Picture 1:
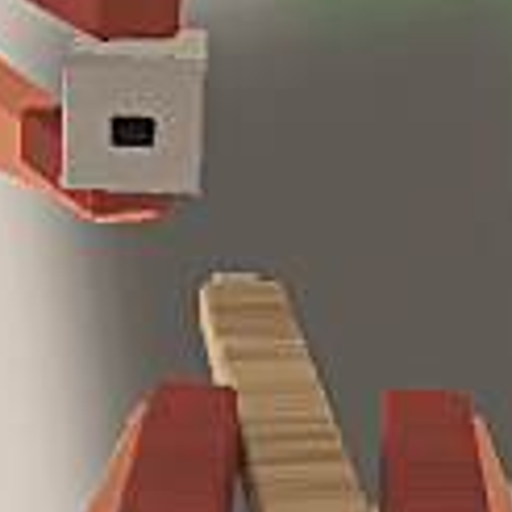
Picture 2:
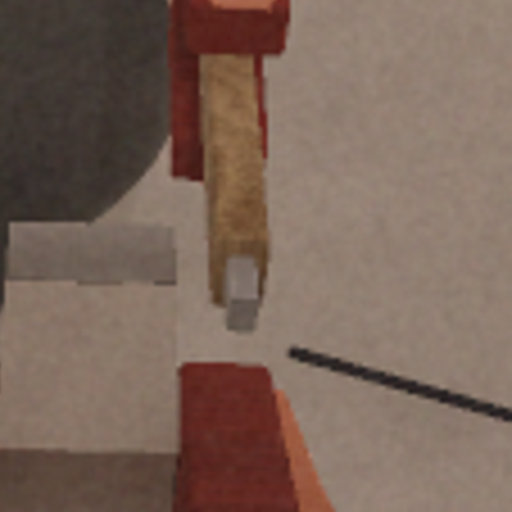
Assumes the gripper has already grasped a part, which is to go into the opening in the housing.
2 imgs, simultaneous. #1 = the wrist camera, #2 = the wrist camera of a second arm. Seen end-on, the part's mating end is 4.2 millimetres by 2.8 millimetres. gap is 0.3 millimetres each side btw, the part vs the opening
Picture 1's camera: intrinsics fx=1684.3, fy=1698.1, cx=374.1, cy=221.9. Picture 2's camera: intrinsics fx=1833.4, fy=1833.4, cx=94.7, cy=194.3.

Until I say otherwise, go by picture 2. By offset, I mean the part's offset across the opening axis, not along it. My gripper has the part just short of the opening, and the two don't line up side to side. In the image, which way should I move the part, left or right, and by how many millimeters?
Left, 13.2 mm

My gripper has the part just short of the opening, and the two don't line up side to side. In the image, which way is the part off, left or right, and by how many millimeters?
Right, 13.2 mm

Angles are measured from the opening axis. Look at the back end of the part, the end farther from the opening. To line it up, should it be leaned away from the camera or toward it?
Toward it

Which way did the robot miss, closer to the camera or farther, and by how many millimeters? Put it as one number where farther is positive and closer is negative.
+12.3 mm
